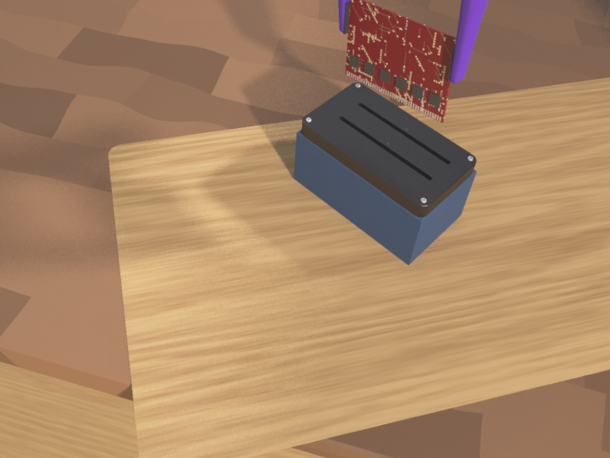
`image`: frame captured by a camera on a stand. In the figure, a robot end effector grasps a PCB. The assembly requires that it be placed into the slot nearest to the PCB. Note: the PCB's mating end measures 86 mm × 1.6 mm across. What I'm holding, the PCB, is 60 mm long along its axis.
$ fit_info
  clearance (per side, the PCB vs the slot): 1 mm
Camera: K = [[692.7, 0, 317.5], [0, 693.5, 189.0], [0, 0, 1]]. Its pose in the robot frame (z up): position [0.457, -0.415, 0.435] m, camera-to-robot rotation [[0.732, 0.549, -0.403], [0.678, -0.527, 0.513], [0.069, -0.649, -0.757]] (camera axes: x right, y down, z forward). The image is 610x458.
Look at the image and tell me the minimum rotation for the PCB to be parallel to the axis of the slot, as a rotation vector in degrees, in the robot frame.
[6, 8, 0]
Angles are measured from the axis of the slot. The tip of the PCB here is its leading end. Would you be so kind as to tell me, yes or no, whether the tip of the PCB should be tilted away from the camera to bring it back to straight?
Yes
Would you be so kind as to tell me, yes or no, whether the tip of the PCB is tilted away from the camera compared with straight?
No
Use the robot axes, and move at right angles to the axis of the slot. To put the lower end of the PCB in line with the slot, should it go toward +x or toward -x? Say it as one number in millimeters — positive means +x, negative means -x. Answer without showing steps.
+1
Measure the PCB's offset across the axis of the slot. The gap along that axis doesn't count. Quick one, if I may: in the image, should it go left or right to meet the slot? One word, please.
right
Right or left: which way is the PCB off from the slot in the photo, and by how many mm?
Left, 1 mm
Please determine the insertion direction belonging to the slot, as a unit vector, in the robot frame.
[0.00, 0.00, -1.00]
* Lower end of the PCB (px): (392, 97)
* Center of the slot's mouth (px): (384, 147)
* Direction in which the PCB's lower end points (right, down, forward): [-0.04, 0.78, 0.63]
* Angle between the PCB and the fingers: 0 deg
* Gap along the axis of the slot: 49 mm
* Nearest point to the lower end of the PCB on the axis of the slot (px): (394, 98)
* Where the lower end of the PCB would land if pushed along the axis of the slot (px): (382, 146)
